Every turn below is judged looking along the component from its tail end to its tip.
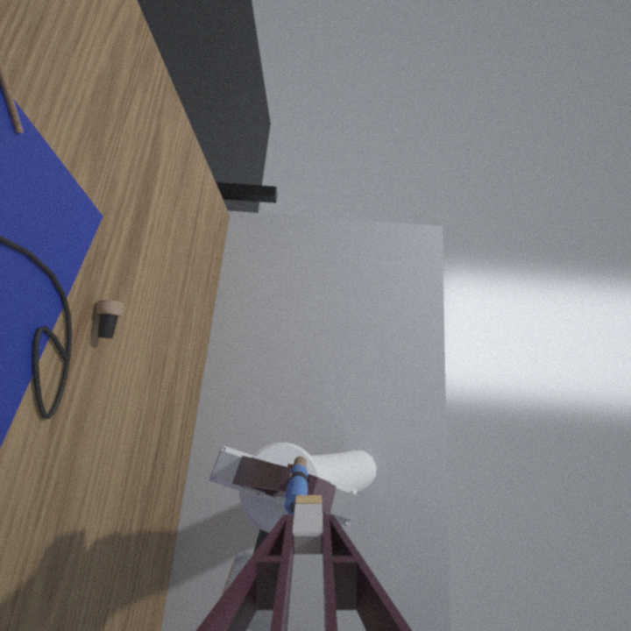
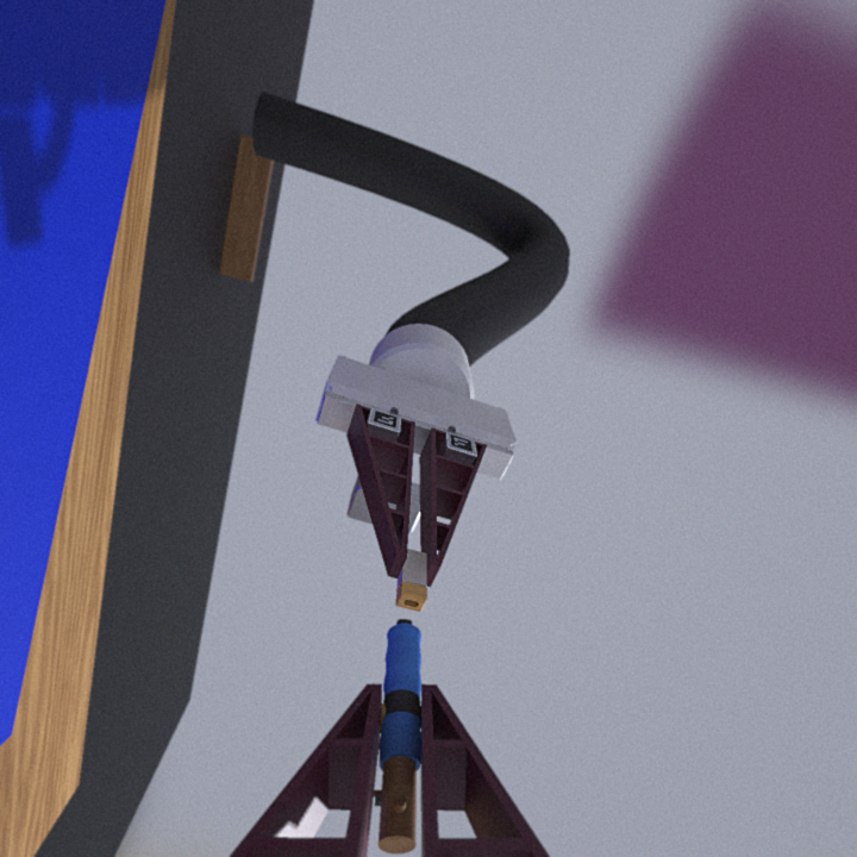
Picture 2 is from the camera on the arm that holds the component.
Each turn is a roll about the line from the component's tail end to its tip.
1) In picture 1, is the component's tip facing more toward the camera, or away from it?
Toward
